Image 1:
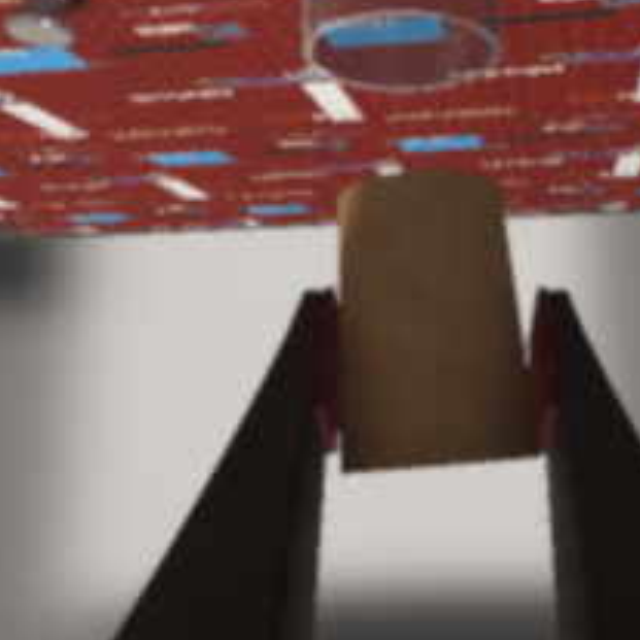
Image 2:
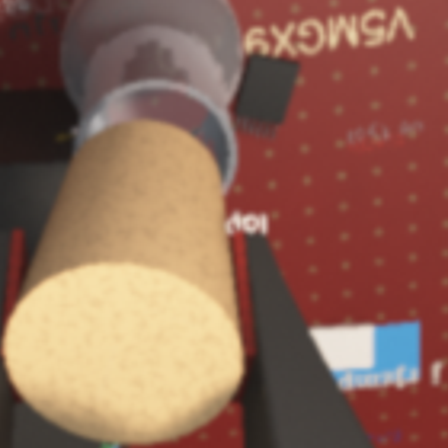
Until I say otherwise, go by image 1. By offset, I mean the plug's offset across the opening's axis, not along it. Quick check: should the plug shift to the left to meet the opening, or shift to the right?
It should shift to the left.

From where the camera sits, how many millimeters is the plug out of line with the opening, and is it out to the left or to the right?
2.4 mm, to the right

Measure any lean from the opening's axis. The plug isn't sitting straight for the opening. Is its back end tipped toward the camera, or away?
Toward

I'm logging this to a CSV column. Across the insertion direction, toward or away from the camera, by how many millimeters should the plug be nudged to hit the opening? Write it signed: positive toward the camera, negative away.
3.5

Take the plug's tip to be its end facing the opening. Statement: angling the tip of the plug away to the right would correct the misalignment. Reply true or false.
true
